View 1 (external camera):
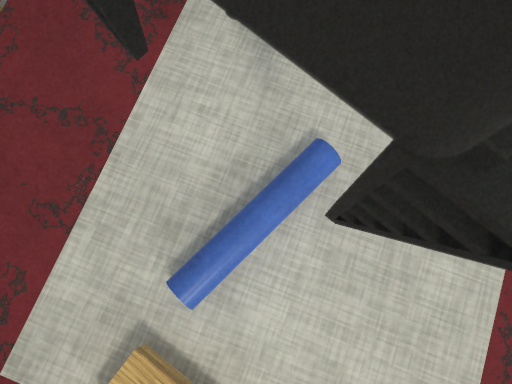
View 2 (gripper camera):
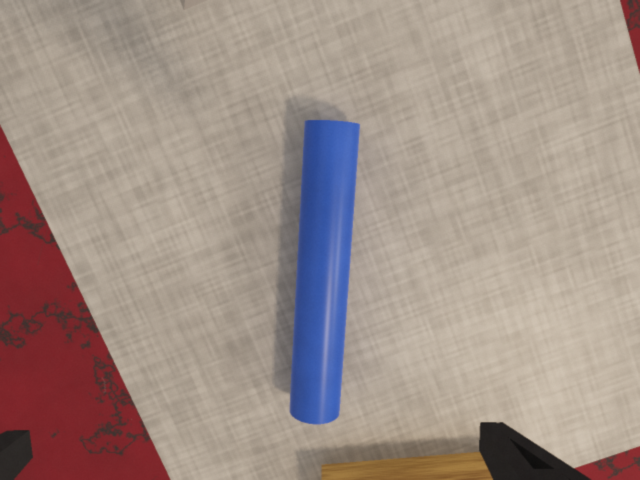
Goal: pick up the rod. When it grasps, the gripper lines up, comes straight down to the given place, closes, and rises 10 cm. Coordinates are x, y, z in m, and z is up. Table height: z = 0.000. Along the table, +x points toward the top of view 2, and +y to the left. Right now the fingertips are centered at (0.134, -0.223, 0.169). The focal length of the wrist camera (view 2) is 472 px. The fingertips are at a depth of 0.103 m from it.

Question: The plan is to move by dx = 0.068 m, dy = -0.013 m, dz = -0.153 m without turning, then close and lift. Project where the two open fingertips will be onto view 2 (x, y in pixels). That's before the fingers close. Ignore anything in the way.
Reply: (224, 149) and (414, 145)

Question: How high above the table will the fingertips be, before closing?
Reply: 0.016 m

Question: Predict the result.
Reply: It's held firmly, and lifts cleanly.

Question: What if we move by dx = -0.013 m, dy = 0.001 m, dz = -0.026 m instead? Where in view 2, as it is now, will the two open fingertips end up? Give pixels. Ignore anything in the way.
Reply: (88, 431) and (441, 425)

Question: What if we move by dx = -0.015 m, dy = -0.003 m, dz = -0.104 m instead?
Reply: (184, 337) and (407, 333)

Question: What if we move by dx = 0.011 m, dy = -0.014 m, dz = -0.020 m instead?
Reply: (128, 360) and (511, 353)

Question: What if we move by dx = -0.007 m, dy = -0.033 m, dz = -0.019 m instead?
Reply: (205, 427) and (583, 420)

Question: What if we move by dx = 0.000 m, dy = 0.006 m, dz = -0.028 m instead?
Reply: (71, 384) and (424, 378)
